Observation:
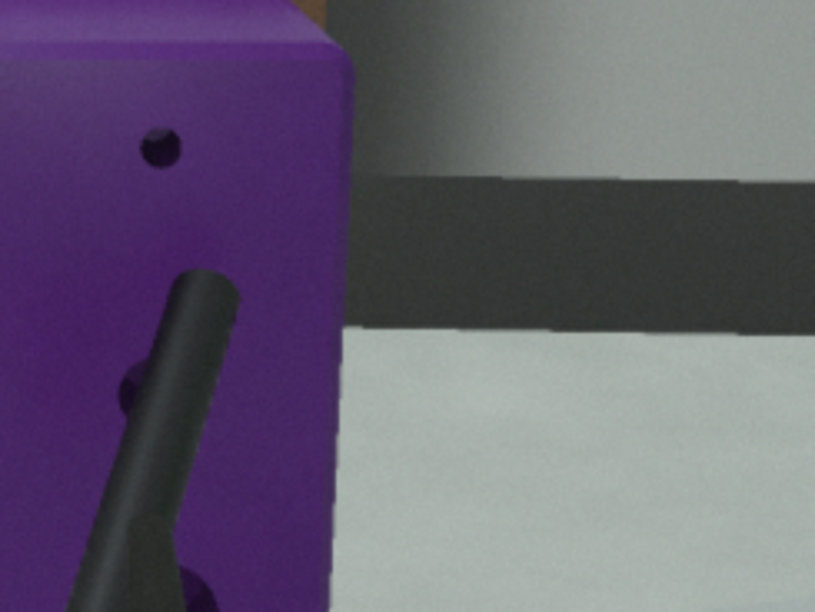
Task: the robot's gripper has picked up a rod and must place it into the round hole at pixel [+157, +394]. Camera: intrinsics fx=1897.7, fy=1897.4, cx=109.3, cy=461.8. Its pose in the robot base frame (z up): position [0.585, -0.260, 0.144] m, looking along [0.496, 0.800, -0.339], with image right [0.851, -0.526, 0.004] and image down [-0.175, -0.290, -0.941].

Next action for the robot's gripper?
Tilt the rod's back end 21.7° right and 25.7° toward the camera, pivoting on its tip. Shift the rod 5.9 mm left and 10.0 mm away from the camera. Then push it straight in.
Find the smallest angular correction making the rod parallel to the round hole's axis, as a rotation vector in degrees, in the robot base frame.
[-25, 14, 16]
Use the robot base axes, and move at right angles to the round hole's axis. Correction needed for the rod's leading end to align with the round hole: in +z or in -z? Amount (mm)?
-z, 11.1 mm
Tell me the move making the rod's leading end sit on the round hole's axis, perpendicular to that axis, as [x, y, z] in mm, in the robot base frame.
[-2.9, 1.7, -11.1]
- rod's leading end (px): (205, 295)
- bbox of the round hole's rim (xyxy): [118, 356, 197, 432]
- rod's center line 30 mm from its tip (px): (118, 576)
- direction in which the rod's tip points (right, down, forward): [0.24, -0.73, 0.63]
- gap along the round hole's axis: 7.9 mm
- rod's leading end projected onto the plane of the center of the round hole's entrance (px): (198, 271)
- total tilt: 33.2°
